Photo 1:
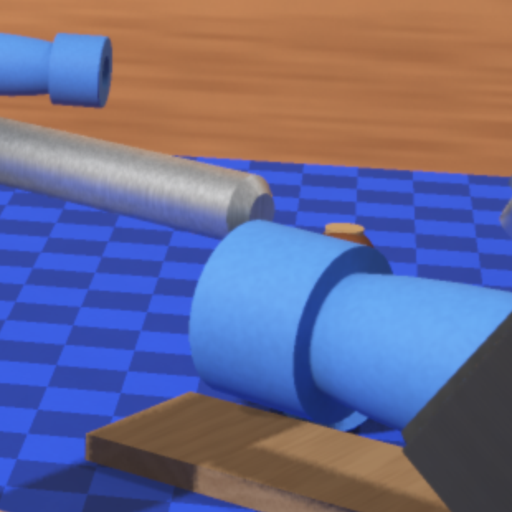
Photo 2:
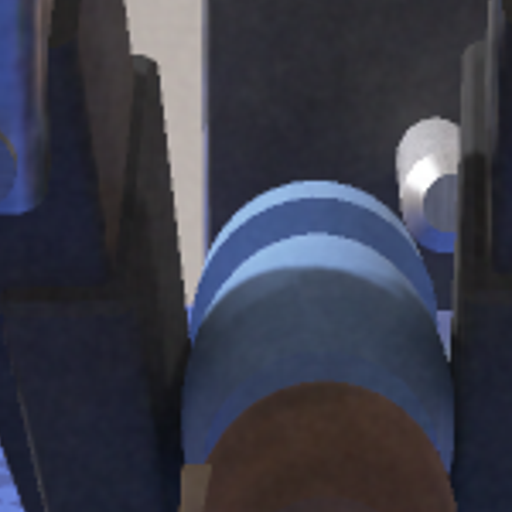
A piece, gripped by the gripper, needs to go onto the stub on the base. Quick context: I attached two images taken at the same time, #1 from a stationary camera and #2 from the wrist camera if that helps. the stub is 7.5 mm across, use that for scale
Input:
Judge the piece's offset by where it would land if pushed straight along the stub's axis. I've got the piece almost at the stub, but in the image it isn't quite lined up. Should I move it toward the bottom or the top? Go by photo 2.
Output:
top
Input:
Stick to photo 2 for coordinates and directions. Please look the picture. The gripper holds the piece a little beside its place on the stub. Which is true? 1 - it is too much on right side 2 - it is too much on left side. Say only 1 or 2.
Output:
2
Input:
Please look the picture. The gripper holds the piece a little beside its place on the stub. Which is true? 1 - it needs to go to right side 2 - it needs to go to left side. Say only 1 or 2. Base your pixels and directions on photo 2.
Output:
1
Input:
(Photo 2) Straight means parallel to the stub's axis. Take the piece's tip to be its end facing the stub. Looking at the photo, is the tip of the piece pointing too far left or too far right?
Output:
It's pointing too far left.
